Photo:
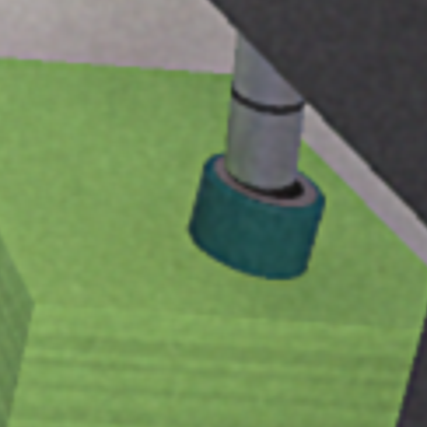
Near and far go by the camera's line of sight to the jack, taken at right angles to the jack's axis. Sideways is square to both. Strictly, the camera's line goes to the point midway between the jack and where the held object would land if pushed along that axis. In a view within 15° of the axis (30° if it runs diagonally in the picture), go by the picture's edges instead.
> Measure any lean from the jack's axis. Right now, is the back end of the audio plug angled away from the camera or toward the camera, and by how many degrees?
Toward the camera, 6.8 degrees

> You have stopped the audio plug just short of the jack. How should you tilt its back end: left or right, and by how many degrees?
Right, 6.4°

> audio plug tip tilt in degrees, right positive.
6.4

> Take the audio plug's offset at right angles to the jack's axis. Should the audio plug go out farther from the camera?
Yes
